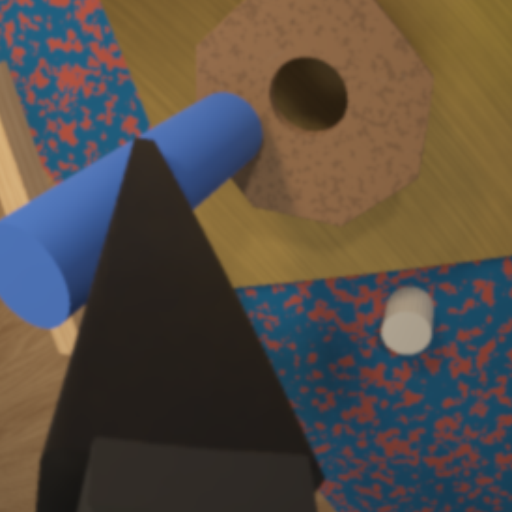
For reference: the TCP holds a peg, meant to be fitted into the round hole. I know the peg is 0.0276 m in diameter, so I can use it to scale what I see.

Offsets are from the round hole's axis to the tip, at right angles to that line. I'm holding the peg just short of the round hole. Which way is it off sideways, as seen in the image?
Left.
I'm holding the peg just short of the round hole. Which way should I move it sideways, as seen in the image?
Right.
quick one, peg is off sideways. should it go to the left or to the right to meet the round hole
to the right
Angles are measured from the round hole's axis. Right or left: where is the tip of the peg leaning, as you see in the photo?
right
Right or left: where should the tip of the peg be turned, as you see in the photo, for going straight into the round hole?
left
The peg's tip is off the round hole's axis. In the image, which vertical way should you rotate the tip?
Down
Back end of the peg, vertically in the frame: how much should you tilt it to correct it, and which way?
2.7°, up
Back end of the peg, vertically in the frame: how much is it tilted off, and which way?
2.7°, down
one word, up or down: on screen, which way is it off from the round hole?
down
